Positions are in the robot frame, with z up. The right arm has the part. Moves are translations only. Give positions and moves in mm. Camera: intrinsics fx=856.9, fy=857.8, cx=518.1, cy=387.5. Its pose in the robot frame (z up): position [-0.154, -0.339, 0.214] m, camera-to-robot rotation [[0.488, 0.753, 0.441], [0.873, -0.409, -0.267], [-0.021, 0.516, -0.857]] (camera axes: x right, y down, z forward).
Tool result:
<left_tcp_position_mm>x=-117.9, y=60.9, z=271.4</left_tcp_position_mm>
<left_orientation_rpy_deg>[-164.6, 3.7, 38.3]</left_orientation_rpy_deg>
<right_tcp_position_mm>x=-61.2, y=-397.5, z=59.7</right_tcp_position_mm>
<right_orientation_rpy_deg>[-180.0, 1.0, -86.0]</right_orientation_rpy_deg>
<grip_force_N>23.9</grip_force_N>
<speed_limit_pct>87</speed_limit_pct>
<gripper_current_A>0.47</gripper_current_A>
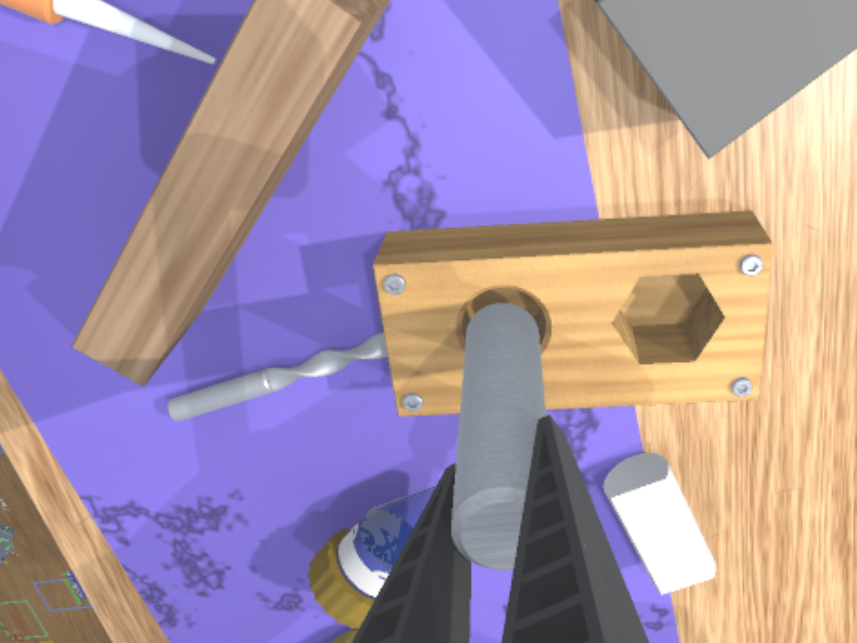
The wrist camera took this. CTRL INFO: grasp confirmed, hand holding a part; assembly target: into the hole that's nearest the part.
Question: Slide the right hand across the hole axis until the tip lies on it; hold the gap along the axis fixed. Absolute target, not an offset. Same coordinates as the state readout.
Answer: x=-61.3, y=-397.1, z=59.7
